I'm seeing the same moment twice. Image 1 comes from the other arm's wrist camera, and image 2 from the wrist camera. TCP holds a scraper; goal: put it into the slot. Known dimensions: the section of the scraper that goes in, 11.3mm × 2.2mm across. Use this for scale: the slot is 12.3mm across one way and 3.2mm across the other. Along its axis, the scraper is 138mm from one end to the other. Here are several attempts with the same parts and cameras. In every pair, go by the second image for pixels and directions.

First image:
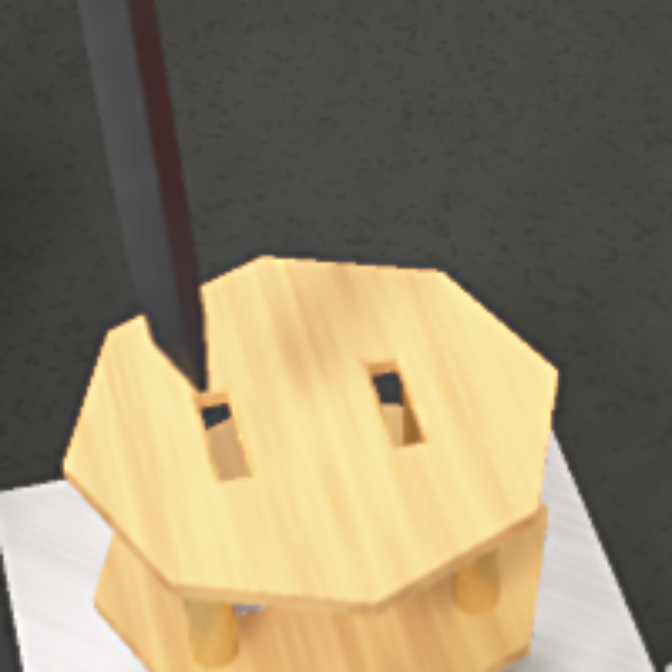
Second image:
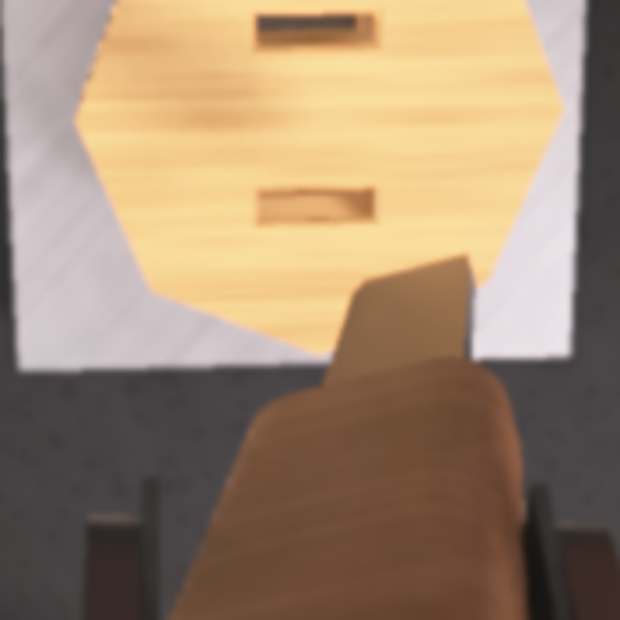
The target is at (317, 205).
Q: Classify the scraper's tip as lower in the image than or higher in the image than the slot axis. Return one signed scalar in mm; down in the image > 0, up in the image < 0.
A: 3.8
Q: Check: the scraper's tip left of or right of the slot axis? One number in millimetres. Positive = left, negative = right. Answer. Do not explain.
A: -8.4
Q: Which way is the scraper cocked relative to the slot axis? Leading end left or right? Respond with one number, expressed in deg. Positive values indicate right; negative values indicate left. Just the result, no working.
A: 10
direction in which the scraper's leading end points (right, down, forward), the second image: [0.15, -0.34, 0.93]

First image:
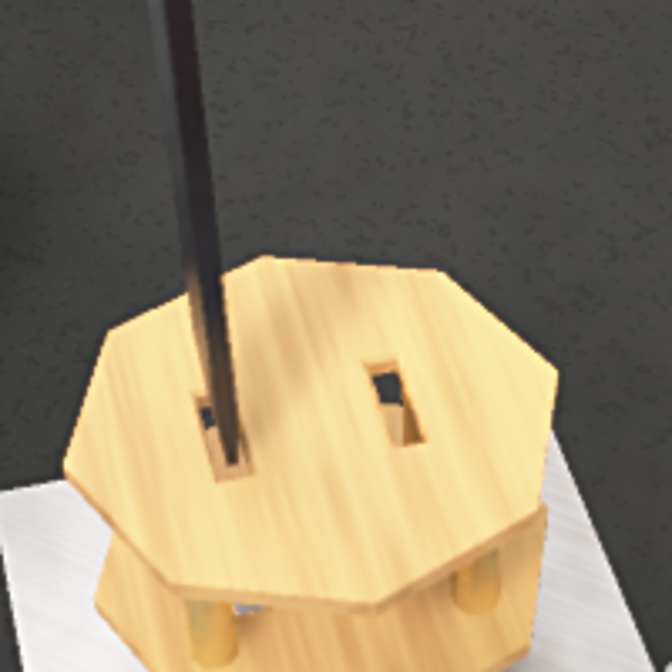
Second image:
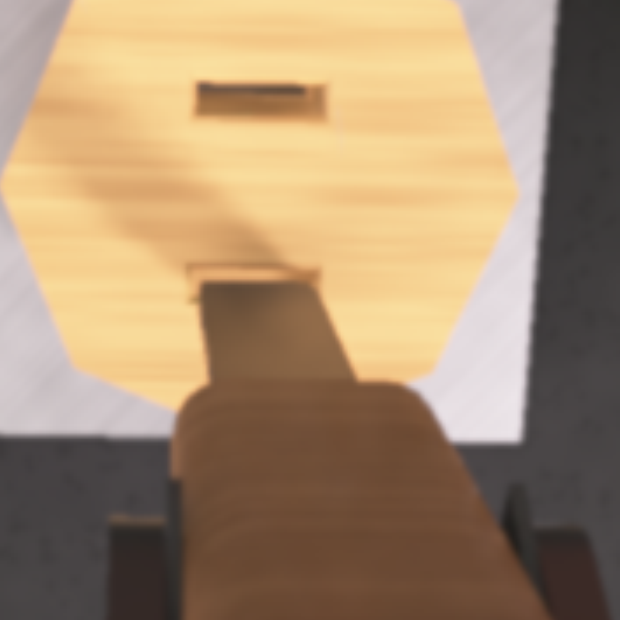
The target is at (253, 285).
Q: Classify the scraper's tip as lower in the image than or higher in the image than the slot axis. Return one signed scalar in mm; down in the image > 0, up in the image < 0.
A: 0.0
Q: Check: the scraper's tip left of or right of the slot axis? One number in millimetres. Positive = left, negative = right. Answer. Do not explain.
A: 0.0
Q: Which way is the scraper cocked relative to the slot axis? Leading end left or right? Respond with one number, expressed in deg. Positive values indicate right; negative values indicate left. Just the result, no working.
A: 0
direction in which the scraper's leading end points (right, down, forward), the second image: [-0.02, -0.33, 0.94]

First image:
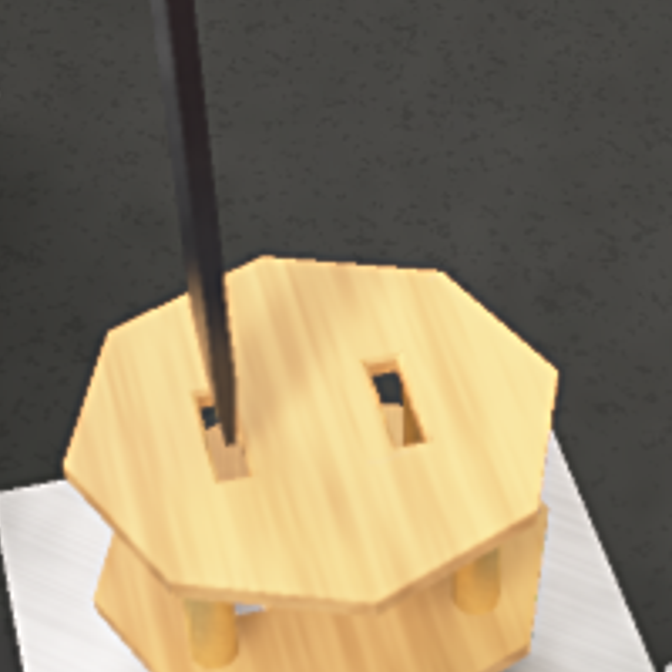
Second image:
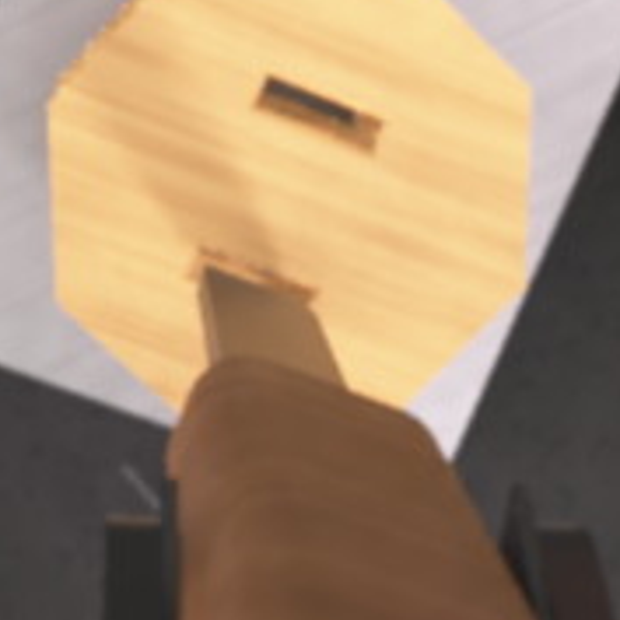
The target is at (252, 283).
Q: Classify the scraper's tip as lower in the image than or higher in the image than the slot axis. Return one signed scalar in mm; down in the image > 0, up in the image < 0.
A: -0.2
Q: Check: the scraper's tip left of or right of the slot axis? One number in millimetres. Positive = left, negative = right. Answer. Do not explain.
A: 0.2
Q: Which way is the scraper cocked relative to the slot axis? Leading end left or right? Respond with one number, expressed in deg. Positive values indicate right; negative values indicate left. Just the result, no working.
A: 0
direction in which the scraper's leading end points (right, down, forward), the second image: [-0.02, -0.33, 0.94]

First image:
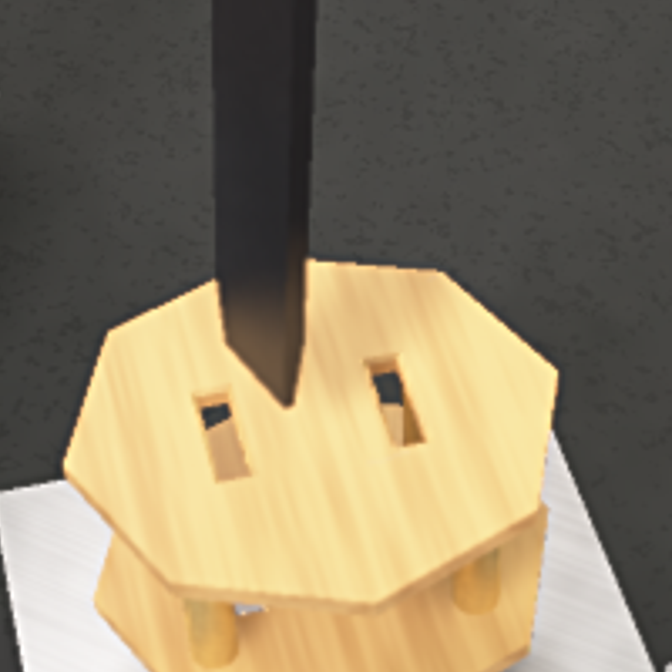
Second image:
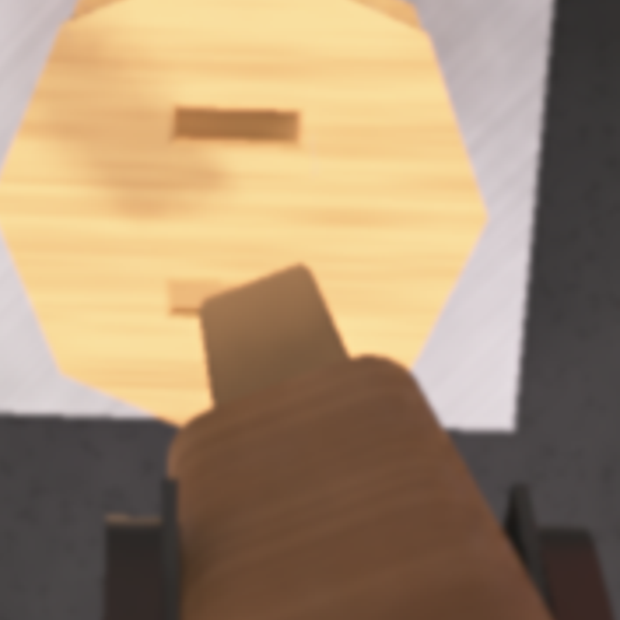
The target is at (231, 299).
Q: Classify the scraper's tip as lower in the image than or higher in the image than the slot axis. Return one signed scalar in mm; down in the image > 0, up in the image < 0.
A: -3.8
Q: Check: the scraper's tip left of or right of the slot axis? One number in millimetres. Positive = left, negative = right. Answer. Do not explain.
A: -2.3
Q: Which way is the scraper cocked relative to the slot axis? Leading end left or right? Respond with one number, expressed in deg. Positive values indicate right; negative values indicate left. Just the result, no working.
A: -4
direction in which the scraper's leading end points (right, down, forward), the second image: [-0.02, -0.33, 0.94]

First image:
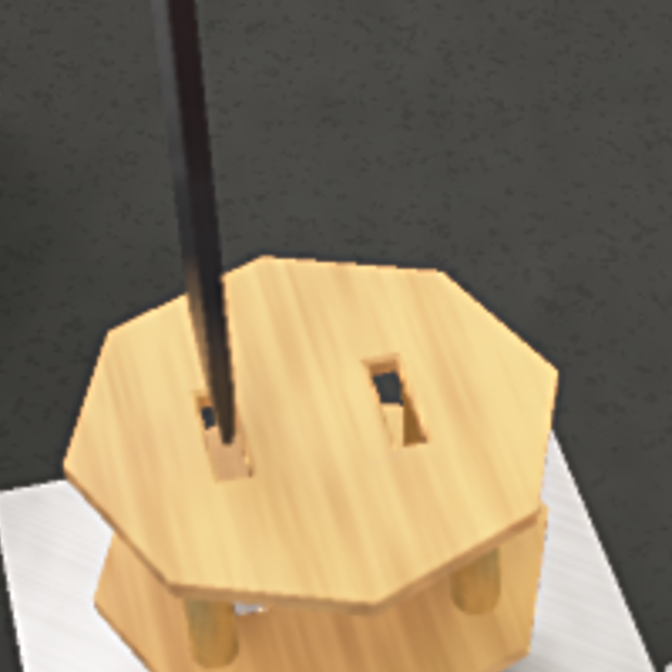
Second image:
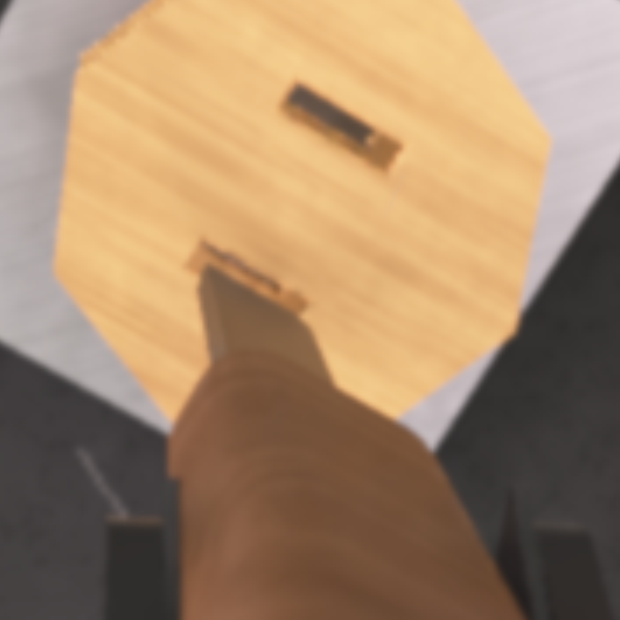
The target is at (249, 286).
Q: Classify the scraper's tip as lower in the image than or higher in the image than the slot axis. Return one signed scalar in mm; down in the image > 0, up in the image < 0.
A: 0.1
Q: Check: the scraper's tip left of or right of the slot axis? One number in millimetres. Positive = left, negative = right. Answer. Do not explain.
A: 0.2
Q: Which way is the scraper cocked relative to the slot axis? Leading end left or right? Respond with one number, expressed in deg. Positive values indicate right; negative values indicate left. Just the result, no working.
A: 0
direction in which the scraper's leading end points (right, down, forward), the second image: [-0.02, -0.32, 0.95]

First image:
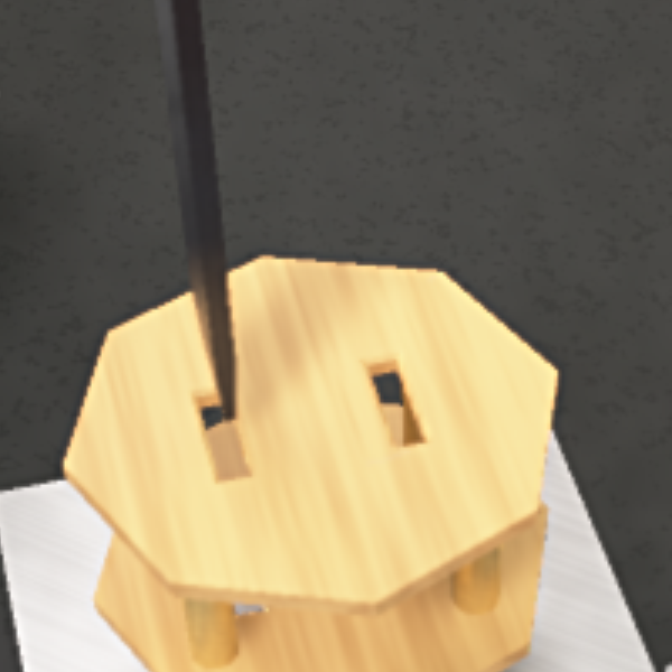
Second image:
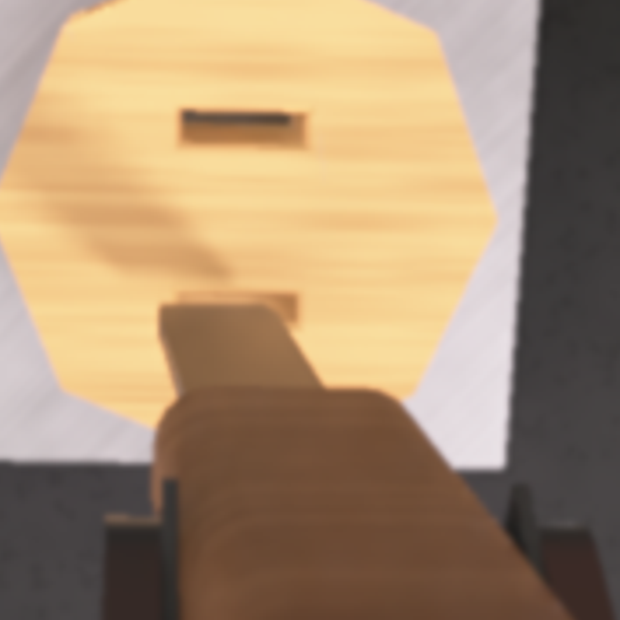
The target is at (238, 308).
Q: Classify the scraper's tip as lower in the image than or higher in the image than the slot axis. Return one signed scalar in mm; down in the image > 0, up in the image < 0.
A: -0.7
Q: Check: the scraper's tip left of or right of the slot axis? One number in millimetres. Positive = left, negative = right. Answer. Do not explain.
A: 2.9
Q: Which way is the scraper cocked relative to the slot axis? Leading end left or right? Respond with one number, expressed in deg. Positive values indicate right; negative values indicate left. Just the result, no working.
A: -3
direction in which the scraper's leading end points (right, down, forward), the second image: [-0.06, -0.31, 0.95]
